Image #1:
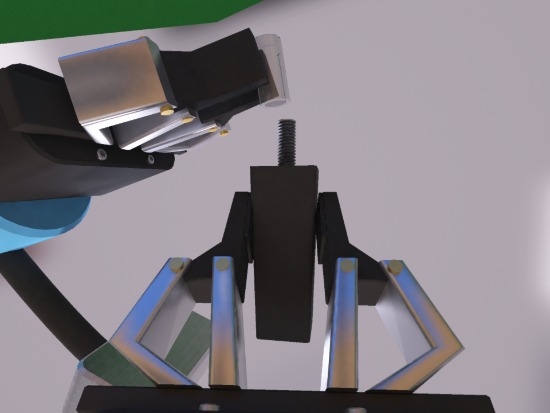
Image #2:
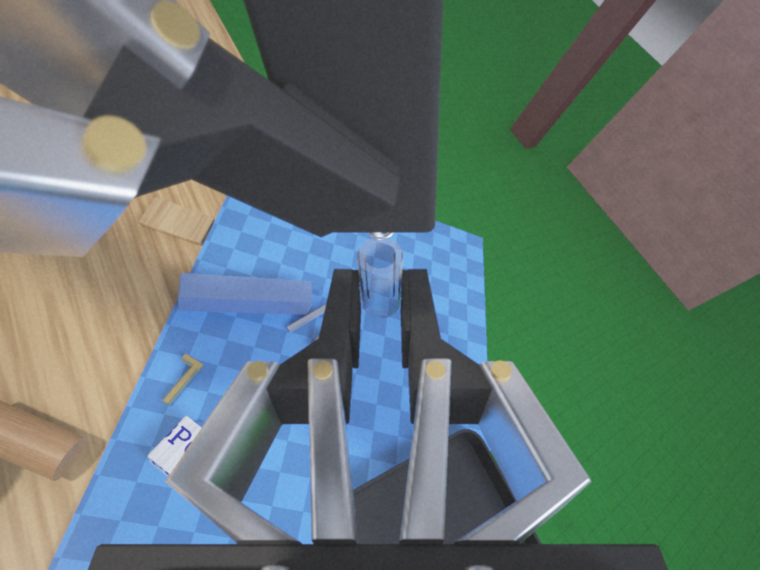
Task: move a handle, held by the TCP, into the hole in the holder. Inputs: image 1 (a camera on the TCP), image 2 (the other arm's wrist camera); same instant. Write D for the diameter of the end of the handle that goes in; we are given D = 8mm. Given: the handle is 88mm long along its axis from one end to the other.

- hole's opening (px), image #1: (275,103)
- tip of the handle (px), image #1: (286,120)
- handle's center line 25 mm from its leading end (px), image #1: (286,181)
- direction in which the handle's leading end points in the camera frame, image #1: [0.00, -1.00, -0.02]
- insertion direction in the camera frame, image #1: [-0.16, -0.99, -0.04]
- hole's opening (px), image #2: (379,255)
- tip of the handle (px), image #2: (381,227)
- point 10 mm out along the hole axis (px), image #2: (379,232)
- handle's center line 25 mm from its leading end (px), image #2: (374,166)
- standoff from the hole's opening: 7.8 mm
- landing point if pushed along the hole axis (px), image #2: (381,245)
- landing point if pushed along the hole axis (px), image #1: (283,102)
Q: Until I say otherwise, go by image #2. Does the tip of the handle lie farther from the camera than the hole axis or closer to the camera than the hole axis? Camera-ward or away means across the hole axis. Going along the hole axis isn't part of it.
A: farther
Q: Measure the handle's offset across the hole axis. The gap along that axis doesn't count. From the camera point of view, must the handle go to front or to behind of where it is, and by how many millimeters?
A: To front, 3.5 mm
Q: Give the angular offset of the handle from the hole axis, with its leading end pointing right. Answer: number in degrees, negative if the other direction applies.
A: 3.0
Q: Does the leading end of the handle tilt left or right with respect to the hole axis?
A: right
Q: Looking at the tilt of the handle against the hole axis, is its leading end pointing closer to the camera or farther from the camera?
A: farther
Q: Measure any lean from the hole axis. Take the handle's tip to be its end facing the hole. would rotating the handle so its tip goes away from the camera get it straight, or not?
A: no
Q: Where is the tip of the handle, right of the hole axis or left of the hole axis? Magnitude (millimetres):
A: 0.6 mm right
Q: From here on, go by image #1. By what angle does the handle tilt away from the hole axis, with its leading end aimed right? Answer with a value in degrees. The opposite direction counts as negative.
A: 9.4
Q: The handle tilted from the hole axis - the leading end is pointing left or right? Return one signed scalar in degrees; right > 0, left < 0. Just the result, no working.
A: 9.4
